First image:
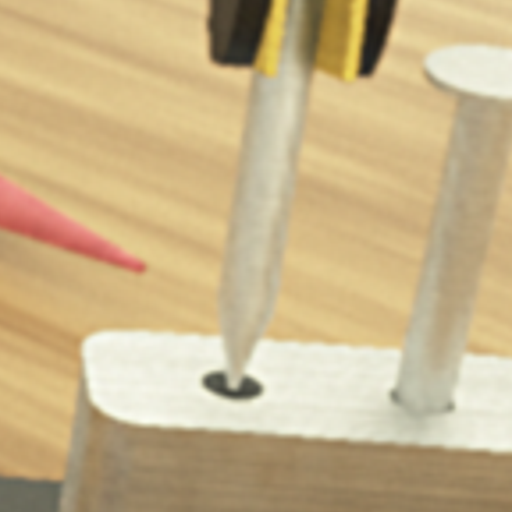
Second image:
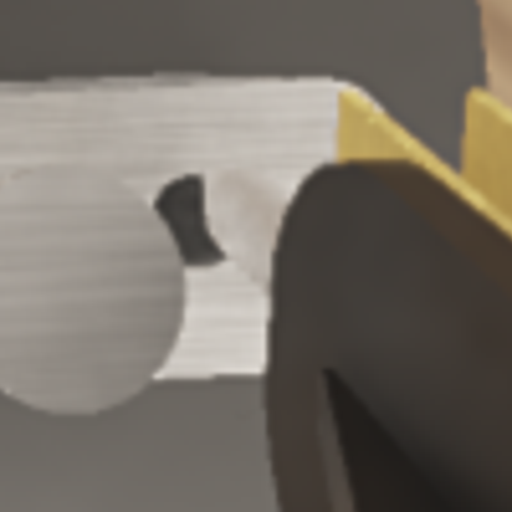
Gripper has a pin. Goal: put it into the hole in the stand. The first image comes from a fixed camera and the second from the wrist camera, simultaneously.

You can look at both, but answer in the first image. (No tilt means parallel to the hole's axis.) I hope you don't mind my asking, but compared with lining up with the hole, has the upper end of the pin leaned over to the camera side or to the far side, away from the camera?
Far side
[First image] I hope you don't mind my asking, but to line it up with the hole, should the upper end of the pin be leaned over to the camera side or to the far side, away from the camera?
Camera side
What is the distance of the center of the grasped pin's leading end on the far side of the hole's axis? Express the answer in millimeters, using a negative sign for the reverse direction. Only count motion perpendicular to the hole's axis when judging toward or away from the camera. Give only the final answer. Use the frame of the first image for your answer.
-3
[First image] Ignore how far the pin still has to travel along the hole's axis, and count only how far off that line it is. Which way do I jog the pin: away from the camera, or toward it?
away
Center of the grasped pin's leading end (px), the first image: (232,388)
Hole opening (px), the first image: (232,385)
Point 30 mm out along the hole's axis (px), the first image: (288,80)
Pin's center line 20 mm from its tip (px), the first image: (267,169)
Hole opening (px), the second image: (196,221)
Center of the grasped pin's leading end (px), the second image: (208,171)
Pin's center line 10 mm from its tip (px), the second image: (264,226)
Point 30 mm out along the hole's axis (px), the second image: (398,267)
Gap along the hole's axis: 1 mm
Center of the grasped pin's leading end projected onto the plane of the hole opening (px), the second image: (201,169)
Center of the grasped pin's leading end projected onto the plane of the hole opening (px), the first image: (230,401)
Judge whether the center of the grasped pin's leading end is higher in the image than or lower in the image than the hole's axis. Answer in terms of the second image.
Higher
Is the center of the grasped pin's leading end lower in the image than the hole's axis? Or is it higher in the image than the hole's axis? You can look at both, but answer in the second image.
Higher
